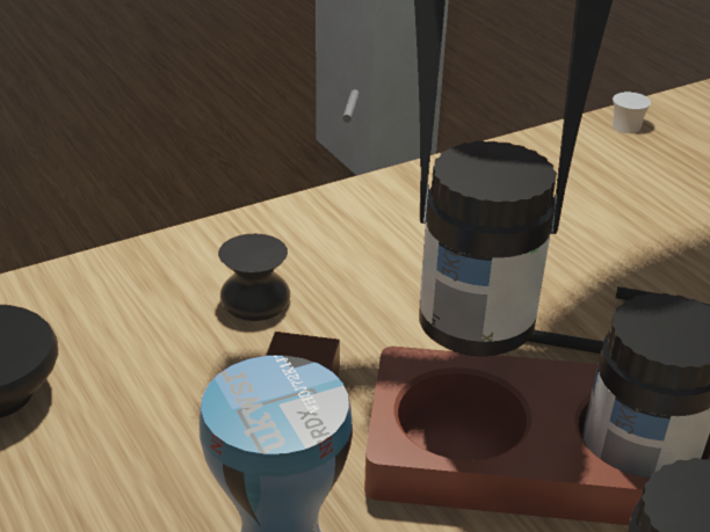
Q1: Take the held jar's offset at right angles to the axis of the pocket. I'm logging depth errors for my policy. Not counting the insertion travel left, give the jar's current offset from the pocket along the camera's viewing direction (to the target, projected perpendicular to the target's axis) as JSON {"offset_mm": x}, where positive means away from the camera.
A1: {"offset_mm": 27}
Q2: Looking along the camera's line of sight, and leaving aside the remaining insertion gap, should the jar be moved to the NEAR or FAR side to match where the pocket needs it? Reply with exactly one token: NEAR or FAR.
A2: NEAR
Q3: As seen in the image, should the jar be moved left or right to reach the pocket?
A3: Left
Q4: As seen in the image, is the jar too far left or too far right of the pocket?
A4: Too far right
